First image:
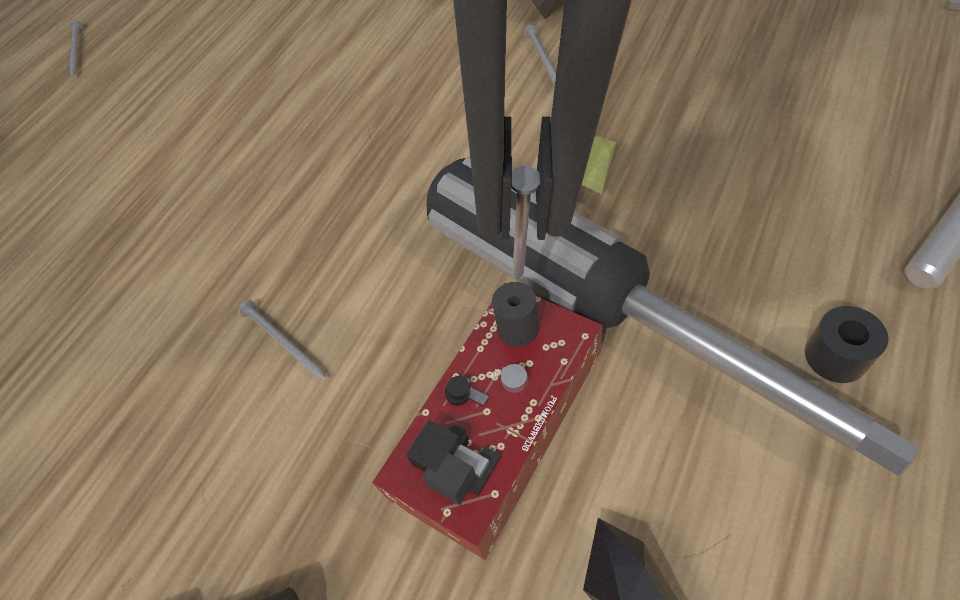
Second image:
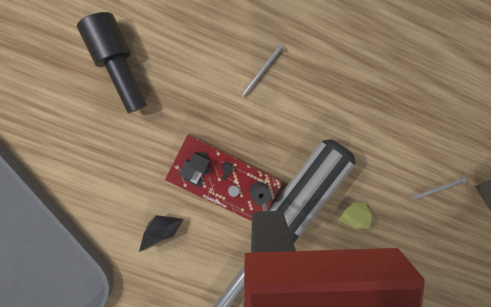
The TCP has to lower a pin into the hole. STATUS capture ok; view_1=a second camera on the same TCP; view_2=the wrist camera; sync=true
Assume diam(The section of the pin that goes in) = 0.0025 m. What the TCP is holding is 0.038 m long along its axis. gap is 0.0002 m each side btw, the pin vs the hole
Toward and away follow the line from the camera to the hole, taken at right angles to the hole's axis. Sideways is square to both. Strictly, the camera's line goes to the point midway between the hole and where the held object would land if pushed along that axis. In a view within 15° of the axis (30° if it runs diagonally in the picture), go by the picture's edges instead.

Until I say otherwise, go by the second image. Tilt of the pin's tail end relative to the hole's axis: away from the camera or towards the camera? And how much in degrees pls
3° away

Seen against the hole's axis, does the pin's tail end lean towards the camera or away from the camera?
away

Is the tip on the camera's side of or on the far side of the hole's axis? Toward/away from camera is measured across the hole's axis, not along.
far side

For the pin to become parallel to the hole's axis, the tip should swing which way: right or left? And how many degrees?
8° left
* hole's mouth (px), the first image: (513,300)
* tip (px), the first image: (517,279)
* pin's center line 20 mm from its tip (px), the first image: (521,233)
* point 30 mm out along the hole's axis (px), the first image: (501,222)
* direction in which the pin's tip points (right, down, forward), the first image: [0.02, 0.44, 0.90]
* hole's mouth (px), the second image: (261,196)
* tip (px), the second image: (264,202)
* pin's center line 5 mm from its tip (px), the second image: (265,206)
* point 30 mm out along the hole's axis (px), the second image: (270,212)
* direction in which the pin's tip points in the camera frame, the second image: [0.01, -0.24, 0.97]
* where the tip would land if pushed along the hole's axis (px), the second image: (262,198)
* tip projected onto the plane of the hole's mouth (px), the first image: (520,298)

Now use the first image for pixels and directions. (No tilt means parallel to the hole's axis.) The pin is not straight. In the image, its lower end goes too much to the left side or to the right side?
left

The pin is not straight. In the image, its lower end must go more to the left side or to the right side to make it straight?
right
